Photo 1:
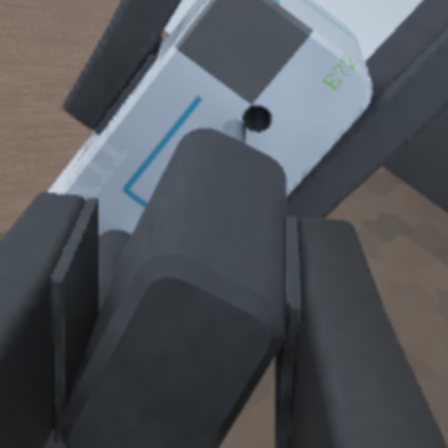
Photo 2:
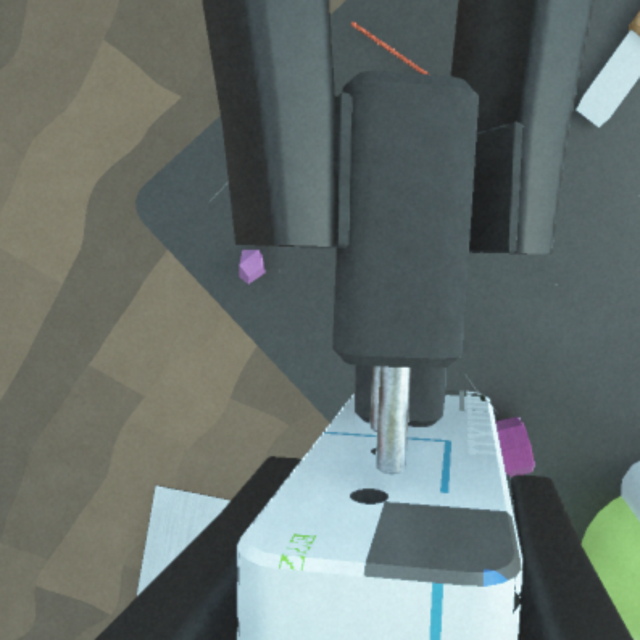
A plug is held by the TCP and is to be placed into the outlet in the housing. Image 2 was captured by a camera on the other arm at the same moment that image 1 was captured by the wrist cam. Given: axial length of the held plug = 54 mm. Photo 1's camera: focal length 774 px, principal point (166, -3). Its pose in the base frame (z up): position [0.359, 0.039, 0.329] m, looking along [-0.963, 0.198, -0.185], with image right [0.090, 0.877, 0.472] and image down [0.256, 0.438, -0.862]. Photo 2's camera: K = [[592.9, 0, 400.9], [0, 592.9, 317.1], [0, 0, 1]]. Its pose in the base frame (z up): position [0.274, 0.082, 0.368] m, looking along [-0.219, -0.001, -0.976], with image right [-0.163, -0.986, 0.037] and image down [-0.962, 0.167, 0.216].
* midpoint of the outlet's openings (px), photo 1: (225, 156)
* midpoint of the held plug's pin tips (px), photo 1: (211, 173)
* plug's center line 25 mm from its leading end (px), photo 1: (195, 251)
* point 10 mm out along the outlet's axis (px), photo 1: (221, 182)
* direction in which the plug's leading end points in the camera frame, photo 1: [0.15, -0.24, 0.96]
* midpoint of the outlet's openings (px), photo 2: (378, 471)
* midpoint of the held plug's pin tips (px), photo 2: (385, 448)
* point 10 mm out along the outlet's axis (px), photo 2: (381, 408)
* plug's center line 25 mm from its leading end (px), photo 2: (393, 292)
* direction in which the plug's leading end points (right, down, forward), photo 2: [-0.05, 0.99, 0.11]
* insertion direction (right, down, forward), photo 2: [-0.04, 0.99, 0.11]
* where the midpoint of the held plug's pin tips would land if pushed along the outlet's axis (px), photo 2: (385, 465)
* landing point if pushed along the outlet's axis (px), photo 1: (212, 166)
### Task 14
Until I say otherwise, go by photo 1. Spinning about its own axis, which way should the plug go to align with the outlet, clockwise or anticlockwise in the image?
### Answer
It should go clockwise.
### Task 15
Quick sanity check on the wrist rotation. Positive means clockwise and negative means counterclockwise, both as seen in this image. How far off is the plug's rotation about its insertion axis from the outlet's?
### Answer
-11°
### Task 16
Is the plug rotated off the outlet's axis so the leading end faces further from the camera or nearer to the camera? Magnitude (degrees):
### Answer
0°
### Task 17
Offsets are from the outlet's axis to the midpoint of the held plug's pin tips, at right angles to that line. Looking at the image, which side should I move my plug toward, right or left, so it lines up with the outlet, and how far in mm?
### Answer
Right, 2 mm
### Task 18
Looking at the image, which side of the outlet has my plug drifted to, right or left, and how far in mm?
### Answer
Left, 2 mm
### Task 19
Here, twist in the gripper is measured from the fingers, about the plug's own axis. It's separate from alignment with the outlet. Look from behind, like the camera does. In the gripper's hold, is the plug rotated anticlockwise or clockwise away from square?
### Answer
It's rotated clockwise by 23 degrees.
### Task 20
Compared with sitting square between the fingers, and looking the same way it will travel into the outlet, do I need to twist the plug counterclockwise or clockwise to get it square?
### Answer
counterclockwise
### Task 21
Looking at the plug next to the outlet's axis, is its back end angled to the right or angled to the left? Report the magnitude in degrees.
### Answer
1° left
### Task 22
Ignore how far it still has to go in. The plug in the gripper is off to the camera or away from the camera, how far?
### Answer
Away from the camera, 2 mm.
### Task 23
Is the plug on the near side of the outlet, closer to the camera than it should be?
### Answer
No
